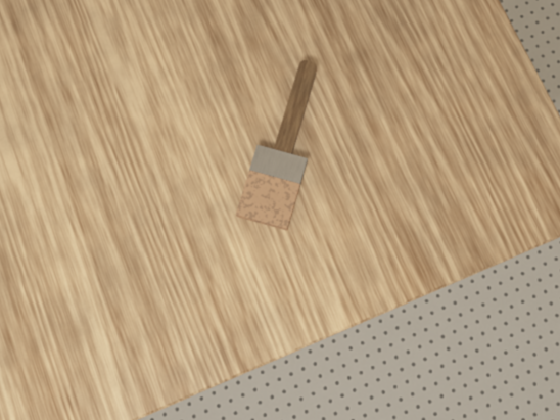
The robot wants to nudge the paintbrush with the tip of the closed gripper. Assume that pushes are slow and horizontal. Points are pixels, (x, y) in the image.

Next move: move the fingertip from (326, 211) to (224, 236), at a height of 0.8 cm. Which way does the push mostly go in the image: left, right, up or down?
left

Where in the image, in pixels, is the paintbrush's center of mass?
(281, 157)

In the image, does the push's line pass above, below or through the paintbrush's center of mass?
Below it

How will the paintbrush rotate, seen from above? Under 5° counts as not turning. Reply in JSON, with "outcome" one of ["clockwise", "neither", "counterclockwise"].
{"outcome": "clockwise"}
